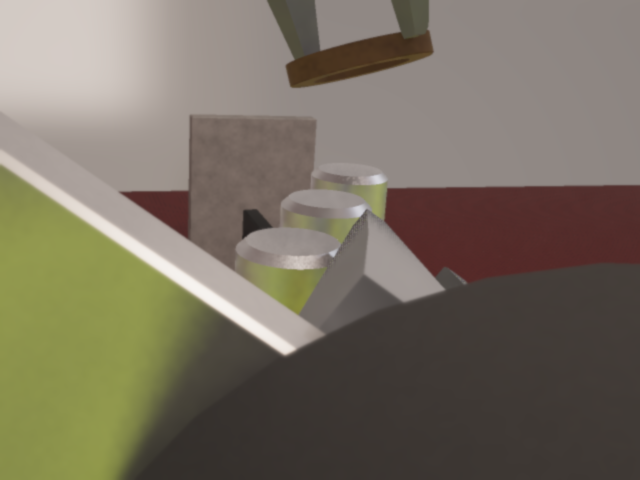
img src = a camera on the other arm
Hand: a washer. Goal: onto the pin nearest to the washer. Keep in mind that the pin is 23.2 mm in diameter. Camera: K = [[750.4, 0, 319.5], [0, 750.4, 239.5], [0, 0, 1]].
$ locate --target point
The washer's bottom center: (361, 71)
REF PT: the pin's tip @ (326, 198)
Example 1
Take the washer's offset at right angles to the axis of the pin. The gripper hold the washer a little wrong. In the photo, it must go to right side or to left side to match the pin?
Left side

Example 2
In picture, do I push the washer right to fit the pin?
No

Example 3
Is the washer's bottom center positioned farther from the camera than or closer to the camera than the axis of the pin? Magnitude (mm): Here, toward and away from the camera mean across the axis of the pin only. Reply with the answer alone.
3.7 mm farther

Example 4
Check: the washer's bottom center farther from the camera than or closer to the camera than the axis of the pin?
farther

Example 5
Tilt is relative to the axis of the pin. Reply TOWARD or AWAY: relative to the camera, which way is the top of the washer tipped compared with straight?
AWAY

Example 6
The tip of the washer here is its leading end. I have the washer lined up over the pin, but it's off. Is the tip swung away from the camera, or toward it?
Toward the camera.

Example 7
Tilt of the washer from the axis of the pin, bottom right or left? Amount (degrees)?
17° right

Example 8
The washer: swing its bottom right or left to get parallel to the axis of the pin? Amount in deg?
17° left
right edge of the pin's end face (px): (364, 201)
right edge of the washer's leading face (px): (433, 53)
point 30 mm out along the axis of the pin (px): (335, 77)
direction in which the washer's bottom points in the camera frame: [0.23, 0.97, 0.13]
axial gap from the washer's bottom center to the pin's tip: 31.8 mm
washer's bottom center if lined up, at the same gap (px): (335, 70)
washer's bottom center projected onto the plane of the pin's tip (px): (351, 196)
